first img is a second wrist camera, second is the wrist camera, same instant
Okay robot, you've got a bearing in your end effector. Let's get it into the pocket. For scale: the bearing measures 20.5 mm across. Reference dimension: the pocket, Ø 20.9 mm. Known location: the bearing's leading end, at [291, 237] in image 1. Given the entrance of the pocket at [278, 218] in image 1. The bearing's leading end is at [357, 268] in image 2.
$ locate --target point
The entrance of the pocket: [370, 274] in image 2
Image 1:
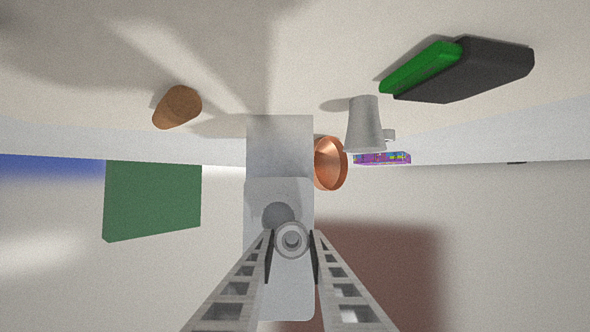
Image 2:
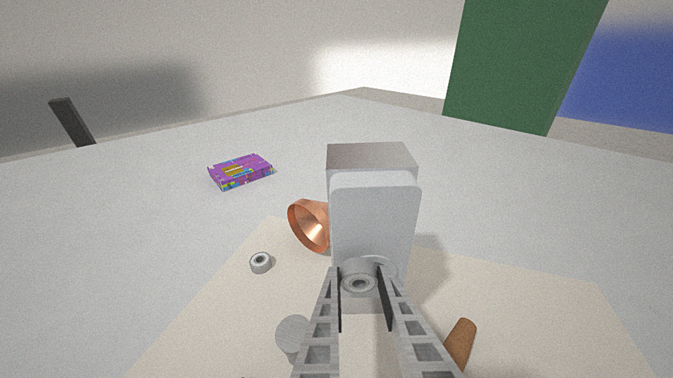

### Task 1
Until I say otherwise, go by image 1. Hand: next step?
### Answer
Tilt the bearing's rear end 4 deg down in the image, pivoting on its leading end. Move the bearing 8.5 mm left and 10.3 mm up in the image. Then push it straight in.
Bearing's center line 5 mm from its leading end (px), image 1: [291, 239]
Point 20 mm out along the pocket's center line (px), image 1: [275, 225]
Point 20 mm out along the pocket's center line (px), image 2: [375, 306]
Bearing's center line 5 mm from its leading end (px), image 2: [358, 276]
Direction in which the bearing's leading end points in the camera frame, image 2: [-0.01, -0.59, 0.81]
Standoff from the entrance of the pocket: 3.7 mm
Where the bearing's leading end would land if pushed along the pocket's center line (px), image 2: [356, 263]
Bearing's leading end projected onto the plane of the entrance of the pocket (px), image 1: [291, 235]
